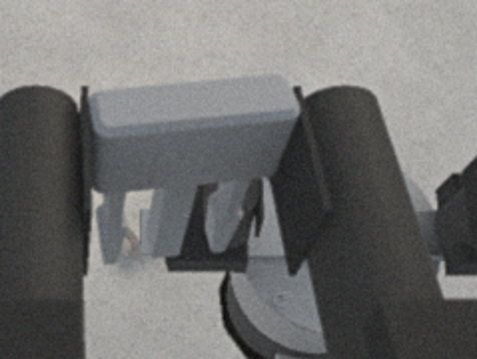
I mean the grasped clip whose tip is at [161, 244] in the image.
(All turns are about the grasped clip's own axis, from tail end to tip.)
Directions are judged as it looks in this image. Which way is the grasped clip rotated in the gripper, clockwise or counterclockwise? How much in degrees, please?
7° counterclockwise
